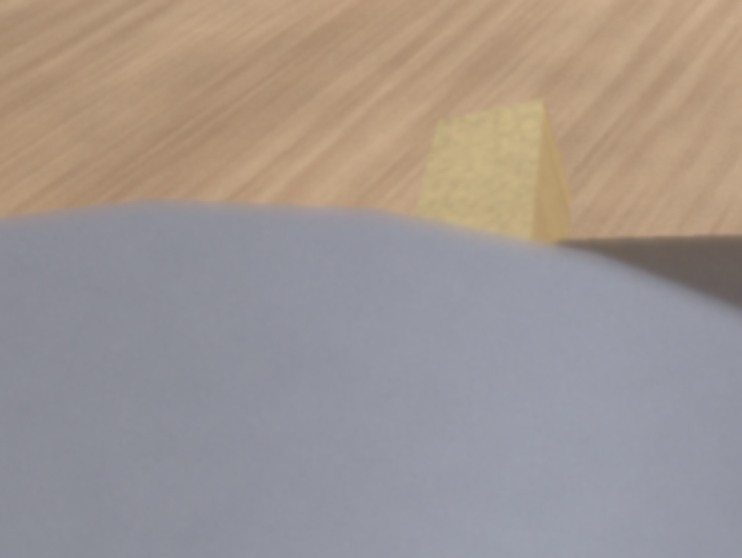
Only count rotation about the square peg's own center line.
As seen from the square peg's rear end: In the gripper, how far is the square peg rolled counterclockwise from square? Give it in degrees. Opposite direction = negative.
11
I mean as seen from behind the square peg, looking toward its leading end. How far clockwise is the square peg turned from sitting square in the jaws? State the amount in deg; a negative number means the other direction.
-11
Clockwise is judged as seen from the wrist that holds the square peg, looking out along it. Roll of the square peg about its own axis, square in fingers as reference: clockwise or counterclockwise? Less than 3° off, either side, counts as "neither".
Counterclockwise
